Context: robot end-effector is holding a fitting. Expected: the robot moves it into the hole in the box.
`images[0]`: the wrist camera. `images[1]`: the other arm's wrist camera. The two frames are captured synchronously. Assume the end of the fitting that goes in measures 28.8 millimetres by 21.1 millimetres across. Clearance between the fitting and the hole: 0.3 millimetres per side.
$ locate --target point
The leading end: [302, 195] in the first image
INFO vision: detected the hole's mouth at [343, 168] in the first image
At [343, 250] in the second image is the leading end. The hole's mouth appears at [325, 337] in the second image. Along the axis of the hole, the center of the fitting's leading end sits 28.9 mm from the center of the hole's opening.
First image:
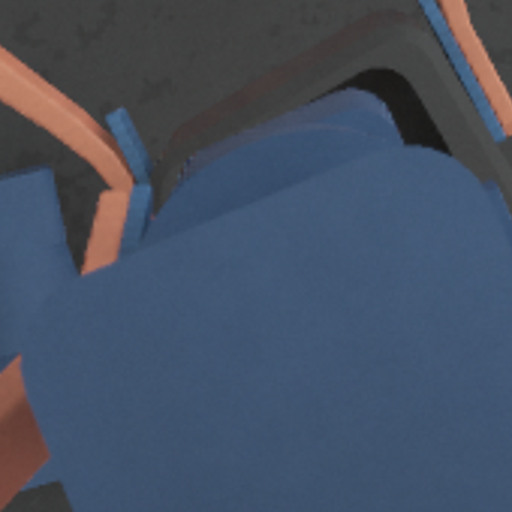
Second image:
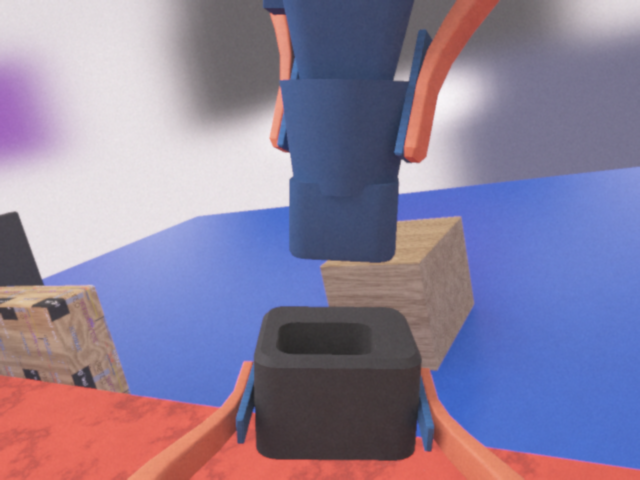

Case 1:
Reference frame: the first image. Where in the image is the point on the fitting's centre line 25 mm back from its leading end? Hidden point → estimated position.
[301, 239]
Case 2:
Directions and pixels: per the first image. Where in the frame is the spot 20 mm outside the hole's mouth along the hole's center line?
[347, 195]
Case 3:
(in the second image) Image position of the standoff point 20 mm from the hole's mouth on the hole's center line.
[326, 275]
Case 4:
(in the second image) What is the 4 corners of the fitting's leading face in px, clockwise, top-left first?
[300, 238], [392, 243], [392, 263], [288, 258]
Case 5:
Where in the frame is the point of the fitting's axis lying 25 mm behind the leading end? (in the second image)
[345, 160]
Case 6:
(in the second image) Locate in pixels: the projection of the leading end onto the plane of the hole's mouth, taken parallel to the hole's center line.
[340, 344]
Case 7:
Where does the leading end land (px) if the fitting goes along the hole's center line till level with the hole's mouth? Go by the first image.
[302, 157]
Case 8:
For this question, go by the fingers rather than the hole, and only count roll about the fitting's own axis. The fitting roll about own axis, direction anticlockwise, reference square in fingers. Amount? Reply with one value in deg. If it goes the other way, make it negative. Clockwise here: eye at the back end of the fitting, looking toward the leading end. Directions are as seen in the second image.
24
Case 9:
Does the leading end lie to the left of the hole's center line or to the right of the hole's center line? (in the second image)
right
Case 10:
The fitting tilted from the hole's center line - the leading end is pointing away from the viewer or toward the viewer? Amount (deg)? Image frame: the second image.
0 degrees
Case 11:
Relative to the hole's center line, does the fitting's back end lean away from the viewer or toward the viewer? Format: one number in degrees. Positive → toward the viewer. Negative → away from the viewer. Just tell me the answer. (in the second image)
0
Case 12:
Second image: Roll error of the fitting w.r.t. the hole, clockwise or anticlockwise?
clockwise
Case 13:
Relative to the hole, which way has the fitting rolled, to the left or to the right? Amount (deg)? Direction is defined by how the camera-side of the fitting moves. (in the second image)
7 degrees left
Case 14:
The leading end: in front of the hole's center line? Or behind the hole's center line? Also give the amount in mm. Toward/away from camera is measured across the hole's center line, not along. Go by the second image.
4.2 mm in front
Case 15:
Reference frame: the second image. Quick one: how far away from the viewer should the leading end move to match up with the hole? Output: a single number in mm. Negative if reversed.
4.2
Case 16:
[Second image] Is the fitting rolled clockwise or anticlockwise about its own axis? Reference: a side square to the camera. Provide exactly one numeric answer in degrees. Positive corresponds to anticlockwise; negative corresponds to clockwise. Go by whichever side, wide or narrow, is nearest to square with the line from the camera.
-4
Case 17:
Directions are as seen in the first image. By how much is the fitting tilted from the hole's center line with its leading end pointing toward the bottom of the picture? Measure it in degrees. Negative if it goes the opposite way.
0
